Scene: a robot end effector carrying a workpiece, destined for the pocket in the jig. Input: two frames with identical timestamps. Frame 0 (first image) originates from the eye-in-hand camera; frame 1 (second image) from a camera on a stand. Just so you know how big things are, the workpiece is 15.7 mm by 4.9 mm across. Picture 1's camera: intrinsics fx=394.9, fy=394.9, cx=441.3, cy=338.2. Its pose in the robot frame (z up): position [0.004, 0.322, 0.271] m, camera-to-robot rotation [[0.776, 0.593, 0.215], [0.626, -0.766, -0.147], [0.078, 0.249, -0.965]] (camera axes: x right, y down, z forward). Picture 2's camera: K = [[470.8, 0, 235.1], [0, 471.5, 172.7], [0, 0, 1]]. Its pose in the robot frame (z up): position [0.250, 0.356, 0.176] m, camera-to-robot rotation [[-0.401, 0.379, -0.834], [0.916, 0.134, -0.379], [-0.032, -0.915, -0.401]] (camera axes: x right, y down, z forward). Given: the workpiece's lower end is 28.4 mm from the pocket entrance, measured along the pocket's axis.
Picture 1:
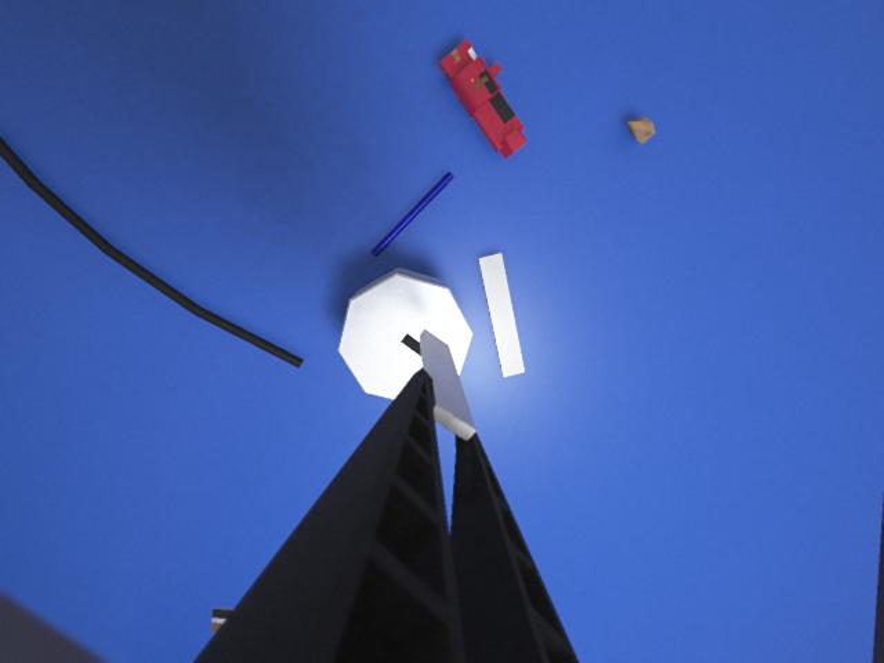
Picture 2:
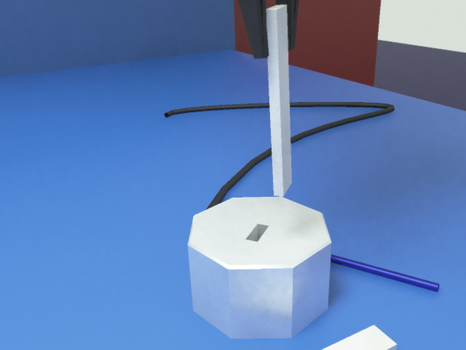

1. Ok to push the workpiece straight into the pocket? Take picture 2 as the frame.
Not yet. Swing the workpiece's tail end 2° right, pivoting on its tip. Roll it 2° clockwise, as seen from its tail end. Shift the workpiece 13.4 mm left and 5.4 mm away from the camera. Then push it straight in.

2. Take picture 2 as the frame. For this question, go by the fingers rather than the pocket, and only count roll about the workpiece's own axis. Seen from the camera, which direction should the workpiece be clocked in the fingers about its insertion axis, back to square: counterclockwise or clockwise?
clockwise
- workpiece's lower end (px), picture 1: (434, 340)
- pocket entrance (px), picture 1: (415, 346)
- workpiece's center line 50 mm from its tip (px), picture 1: (442, 377)
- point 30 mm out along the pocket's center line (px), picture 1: (416, 361)
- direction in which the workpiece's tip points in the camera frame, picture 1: [-0.08, -0.29, 0.95]
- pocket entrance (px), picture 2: (257, 232)
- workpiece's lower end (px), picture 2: (283, 189)
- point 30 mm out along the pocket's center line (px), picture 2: (256, 181)
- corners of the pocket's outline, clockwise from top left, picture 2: (257, 223), (269, 225), (257, 241), (245, 239)
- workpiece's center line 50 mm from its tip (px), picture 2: (279, 92)
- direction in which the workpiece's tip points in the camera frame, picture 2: [0.07, 0.91, 0.41]
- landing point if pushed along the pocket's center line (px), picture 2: (282, 237)
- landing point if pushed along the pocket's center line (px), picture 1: (431, 327)

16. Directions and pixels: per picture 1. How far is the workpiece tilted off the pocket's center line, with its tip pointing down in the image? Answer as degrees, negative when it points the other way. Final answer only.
-3

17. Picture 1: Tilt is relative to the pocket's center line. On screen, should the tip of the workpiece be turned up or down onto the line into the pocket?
down
